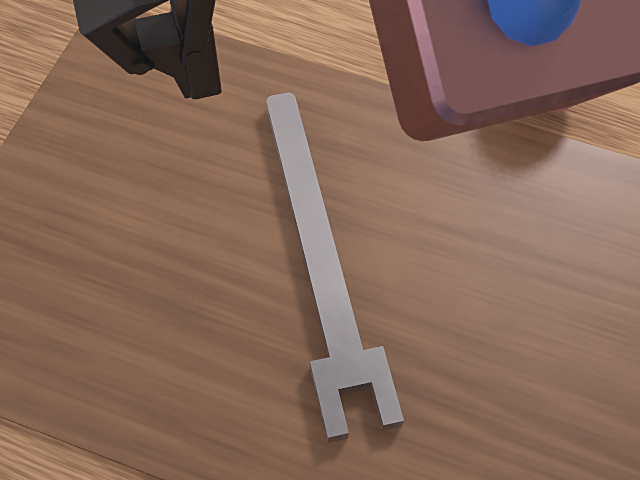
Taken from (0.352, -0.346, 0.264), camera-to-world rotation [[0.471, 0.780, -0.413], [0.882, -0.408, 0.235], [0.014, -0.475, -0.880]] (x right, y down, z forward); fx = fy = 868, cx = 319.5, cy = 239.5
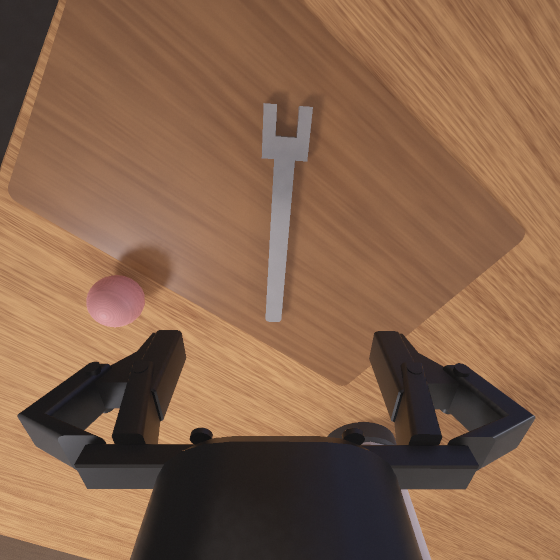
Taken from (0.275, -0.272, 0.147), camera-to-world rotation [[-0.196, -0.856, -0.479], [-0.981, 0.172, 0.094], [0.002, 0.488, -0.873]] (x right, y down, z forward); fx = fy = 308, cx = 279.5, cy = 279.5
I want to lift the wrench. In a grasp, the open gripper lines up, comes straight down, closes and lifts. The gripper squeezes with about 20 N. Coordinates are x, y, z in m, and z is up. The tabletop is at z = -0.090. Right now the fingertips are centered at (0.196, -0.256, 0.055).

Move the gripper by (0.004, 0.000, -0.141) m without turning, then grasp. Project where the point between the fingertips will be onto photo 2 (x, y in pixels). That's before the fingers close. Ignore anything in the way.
(277, 219)

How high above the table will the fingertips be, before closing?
0.005 m

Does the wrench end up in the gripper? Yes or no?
Yes
